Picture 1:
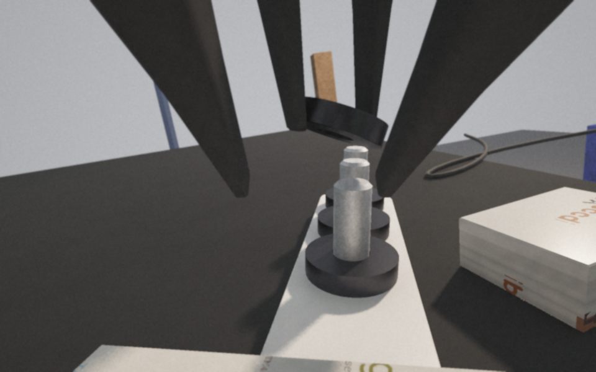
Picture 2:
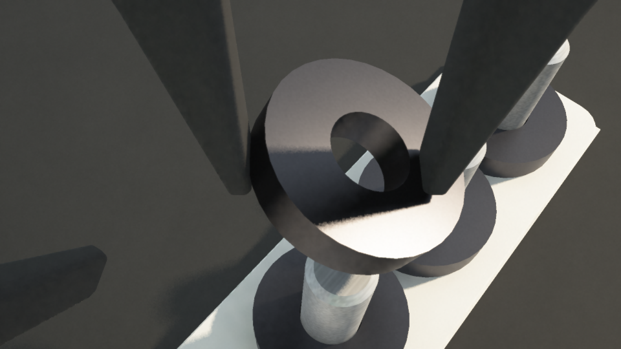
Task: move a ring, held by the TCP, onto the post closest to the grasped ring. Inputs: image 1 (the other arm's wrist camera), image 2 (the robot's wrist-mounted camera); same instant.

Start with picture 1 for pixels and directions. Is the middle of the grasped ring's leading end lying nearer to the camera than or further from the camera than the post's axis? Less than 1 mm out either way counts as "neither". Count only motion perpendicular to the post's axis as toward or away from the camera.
further

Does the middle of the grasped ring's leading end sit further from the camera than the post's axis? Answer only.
yes

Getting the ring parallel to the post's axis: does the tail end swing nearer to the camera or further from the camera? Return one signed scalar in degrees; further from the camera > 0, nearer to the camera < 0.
-14

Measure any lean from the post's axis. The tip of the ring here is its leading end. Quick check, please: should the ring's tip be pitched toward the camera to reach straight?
No

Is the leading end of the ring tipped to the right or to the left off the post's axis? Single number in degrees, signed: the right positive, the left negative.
-17

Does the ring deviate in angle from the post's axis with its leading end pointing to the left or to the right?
left
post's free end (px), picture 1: (352, 181)
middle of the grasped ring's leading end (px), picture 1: (335, 134)
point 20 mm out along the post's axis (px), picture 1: (354, 138)
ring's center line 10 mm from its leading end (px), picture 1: (341, 114)
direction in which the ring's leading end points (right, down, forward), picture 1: [-0.30, 0.95, 0.08]
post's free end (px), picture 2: (342, 267)
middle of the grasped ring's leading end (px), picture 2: (347, 174)
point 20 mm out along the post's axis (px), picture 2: (351, 233)
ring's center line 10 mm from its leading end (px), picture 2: (369, 151)
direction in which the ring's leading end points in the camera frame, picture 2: [-0.41, 0.45, 0.79]
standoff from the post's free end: 20.6 mm
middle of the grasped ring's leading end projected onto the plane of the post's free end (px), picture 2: (339, 215)
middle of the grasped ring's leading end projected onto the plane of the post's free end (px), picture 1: (334, 175)

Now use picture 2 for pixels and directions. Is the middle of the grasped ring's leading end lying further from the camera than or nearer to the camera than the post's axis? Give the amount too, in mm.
further, 13.4 mm
